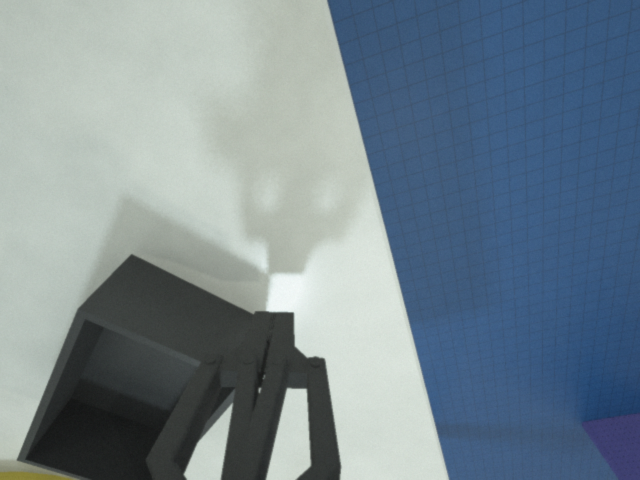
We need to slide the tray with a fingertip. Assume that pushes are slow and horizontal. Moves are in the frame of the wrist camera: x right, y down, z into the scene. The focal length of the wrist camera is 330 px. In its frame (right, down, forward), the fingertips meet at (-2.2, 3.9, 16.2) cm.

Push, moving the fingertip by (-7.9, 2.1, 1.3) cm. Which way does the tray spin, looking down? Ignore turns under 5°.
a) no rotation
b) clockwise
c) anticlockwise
c
